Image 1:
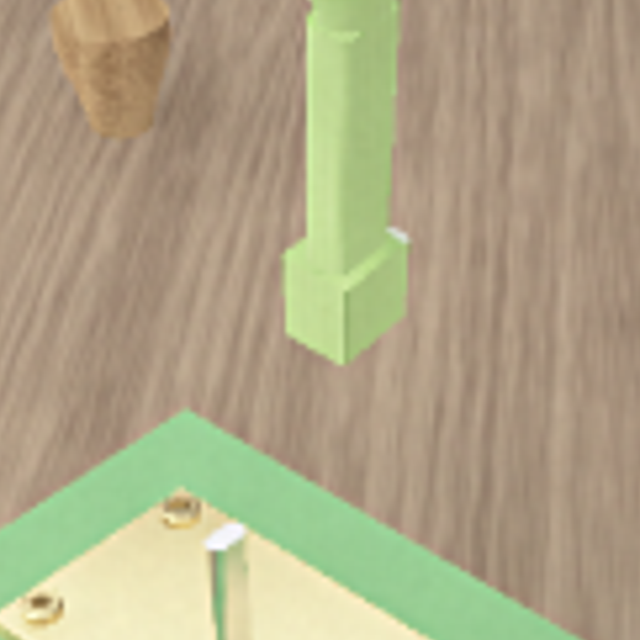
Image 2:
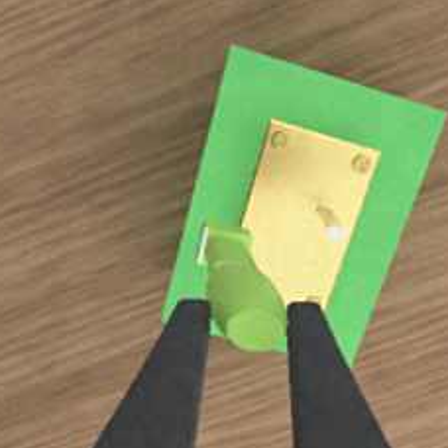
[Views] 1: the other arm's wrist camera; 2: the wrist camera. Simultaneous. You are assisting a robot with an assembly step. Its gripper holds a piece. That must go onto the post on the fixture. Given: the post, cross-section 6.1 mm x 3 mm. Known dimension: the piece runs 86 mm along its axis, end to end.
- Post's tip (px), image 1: [224, 537]
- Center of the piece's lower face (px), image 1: [344, 324]
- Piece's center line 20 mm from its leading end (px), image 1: [348, 201]
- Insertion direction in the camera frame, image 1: [0.01, 0.66, 0.76]
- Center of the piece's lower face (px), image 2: [222, 241]
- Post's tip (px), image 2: [336, 232]
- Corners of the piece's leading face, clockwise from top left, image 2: [202, 219], [249, 228], [241, 263], [195, 254]
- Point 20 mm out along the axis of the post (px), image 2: [347, 249]
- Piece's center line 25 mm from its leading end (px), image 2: [228, 258]
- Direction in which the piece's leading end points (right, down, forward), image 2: [-0.11, -0.31, 0.94]
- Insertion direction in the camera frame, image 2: [-0.03, -0.39, 0.92]
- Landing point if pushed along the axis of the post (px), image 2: [222, 233]
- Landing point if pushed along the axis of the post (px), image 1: [345, 385]

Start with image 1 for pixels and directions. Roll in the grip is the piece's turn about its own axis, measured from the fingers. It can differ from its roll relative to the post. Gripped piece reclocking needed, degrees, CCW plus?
+11.3°

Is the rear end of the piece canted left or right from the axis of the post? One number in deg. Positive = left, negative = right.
-1.6

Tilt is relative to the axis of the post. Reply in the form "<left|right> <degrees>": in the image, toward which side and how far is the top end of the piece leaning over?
right 1.6

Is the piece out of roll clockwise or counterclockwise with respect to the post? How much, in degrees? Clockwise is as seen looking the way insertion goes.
3.3° counterclockwise

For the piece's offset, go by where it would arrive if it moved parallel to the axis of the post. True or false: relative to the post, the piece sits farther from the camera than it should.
True

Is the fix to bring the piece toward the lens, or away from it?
Toward the lens, 31.0 mm.

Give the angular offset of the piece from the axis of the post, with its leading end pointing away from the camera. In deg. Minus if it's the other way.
6.3

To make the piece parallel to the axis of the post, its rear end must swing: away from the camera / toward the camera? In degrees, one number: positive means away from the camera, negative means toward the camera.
6.3

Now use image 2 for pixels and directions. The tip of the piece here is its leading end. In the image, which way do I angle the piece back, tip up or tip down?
Tip up

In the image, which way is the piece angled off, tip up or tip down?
Tip down
